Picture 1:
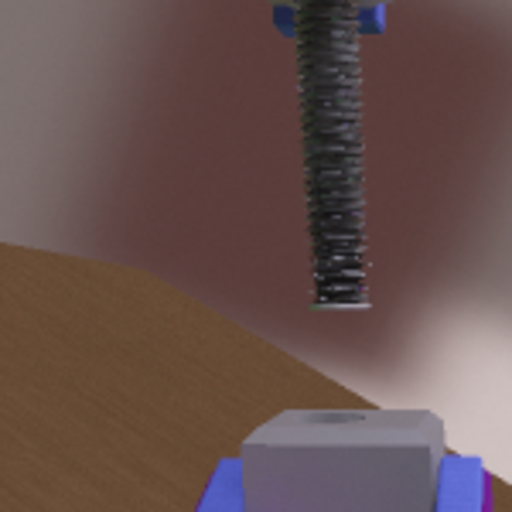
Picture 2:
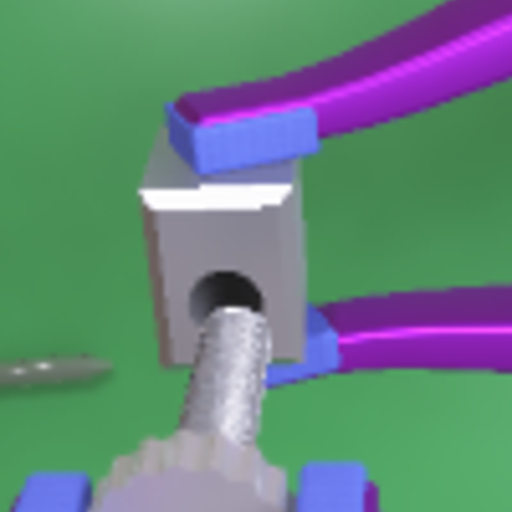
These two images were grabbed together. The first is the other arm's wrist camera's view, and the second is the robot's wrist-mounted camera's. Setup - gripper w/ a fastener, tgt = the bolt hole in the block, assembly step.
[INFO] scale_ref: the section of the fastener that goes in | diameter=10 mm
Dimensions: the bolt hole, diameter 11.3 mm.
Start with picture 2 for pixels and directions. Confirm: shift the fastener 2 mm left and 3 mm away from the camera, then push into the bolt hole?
Yes. It's already straight, so go ahead.
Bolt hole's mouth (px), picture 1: (329, 417)
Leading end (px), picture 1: (339, 308)
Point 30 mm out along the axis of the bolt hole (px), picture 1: (322, 227)
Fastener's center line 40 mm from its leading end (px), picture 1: (327, 35)
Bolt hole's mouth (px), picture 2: (225, 305)
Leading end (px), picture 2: (235, 337)
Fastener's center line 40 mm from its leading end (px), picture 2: (205, 492)
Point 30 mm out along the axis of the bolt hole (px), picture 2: (212, 398)
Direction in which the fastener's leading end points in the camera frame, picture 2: [0.01, -0.52, 0.86]
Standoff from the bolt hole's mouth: 18 mm
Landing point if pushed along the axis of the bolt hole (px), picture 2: (242, 287)
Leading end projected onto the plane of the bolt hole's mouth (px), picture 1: (343, 420)
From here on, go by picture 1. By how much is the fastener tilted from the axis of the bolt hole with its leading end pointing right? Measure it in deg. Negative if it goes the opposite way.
0.7
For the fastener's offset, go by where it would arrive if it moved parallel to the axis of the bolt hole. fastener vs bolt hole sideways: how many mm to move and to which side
2 mm, left
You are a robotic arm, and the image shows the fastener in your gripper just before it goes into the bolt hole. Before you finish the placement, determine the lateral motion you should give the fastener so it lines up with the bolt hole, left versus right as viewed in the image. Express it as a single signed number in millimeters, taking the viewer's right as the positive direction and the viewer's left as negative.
-2 mm
